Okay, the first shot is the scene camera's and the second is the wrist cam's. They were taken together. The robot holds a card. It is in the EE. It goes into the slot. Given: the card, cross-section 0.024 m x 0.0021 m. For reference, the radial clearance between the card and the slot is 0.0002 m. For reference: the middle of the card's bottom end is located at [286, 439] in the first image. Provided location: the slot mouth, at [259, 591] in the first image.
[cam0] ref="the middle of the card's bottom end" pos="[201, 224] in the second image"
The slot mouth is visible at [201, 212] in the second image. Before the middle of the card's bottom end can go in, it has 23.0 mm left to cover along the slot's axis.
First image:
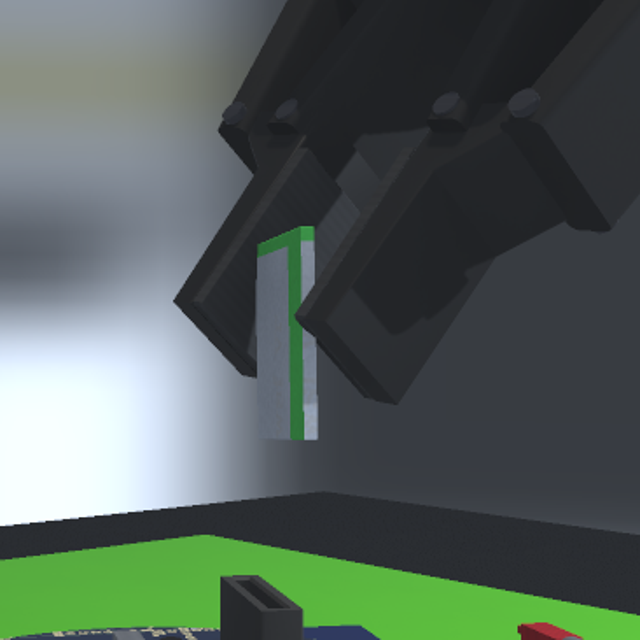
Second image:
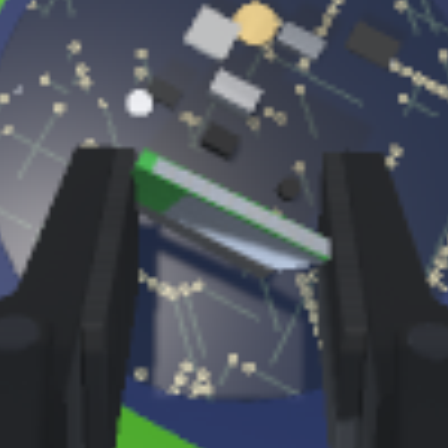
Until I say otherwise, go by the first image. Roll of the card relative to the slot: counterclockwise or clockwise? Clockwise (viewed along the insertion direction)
counterclockwise
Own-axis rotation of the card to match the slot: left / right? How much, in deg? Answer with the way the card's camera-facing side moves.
3° left
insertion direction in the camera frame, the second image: [-0.10, 0.27, 0.96]
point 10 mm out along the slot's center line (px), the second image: [205, 204]
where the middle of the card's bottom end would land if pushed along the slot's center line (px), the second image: [192, 241]
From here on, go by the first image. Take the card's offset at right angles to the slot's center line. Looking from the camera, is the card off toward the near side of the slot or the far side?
Far side
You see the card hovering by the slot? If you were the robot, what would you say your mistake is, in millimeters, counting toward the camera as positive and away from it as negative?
-2.0 mm
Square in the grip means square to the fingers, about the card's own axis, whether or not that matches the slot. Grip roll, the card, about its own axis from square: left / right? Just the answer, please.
left
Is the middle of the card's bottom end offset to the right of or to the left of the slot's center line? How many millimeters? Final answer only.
4.1 mm right
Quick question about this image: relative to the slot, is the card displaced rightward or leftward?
It's displaced rightward.
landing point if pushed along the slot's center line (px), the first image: [286, 589]
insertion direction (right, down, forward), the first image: [0.00, 1.00, -0.06]
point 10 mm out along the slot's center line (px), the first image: [259, 525]
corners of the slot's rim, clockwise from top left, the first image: [234, 577], [249, 577], [287, 607], [271, 608]
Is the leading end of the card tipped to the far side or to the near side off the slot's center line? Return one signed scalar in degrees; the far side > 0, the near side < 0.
-4
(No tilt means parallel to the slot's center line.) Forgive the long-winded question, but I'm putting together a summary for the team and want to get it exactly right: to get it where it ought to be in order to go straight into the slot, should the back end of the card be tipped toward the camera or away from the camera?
Toward
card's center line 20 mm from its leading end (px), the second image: [222, 213]
